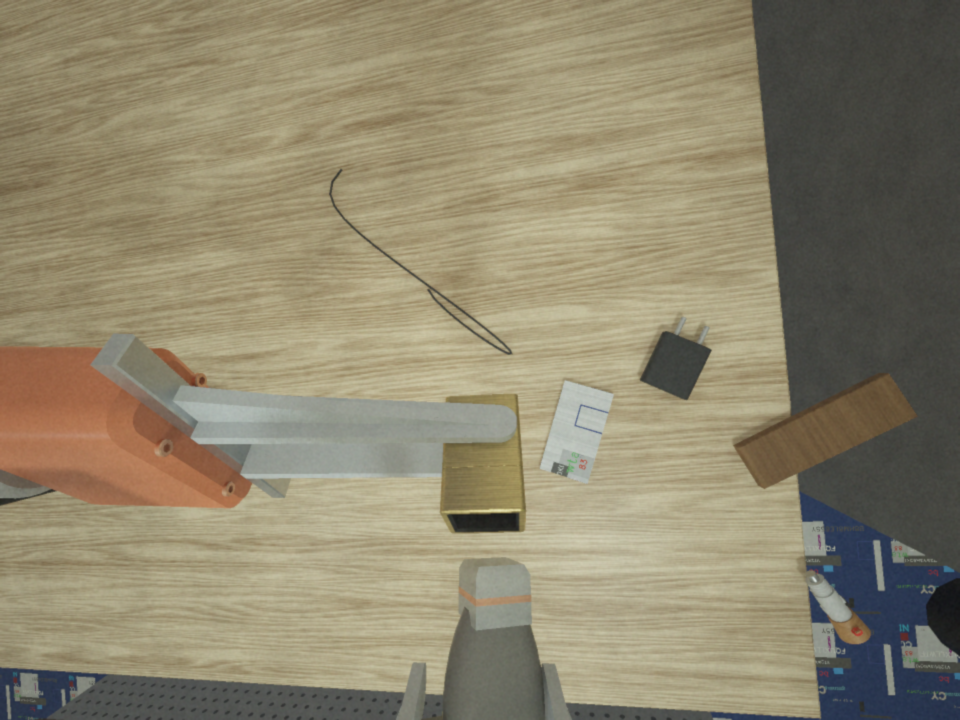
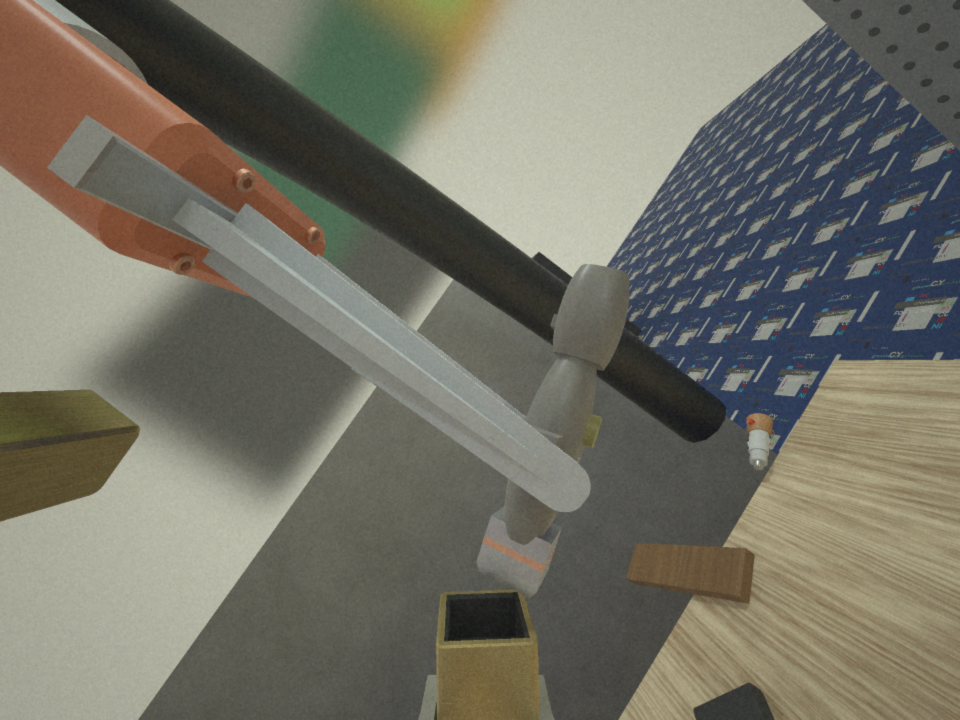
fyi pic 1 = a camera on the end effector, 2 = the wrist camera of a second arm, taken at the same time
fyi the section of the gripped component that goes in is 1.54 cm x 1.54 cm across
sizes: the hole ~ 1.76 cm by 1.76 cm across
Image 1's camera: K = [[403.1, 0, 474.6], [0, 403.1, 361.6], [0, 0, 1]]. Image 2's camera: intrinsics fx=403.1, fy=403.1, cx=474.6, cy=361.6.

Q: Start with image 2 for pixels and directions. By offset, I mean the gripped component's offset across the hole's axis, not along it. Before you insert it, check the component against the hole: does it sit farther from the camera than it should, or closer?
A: Farther

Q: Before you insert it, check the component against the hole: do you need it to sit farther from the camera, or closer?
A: Closer

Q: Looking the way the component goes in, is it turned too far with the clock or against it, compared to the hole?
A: With it

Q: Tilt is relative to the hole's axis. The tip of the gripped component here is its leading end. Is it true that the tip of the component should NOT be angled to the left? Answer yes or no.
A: yes

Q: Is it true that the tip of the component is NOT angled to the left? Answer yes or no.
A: no

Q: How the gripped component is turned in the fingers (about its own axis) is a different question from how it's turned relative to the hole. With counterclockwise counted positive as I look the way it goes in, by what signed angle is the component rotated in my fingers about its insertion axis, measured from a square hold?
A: -20°

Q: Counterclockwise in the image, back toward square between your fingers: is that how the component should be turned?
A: Yes

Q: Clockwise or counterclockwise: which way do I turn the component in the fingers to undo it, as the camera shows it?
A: counterclockwise

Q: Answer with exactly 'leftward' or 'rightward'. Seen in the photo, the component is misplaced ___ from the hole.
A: rightward
